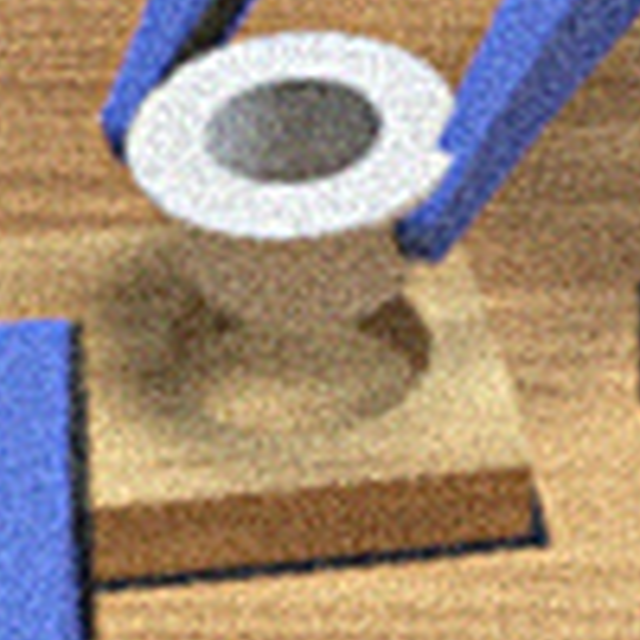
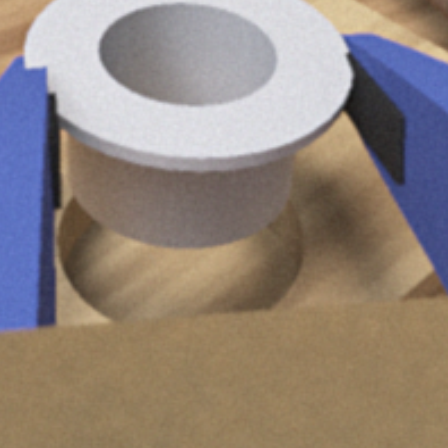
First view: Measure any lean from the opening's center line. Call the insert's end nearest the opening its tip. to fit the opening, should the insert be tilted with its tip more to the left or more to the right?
left
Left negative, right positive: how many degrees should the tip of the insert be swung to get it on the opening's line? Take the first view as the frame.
-5°
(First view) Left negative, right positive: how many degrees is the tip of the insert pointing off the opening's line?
5°
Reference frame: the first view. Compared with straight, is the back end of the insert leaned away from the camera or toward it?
Toward the camera
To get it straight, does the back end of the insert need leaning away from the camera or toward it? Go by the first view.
Away from the camera
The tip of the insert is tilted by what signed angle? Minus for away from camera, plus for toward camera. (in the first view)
-2°
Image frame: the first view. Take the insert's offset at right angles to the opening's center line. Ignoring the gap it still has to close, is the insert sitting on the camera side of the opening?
No
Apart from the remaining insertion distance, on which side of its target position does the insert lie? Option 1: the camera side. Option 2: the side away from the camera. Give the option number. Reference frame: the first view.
2
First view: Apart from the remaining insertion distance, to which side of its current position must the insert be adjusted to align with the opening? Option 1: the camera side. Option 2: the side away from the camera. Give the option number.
1
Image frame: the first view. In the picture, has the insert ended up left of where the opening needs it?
No
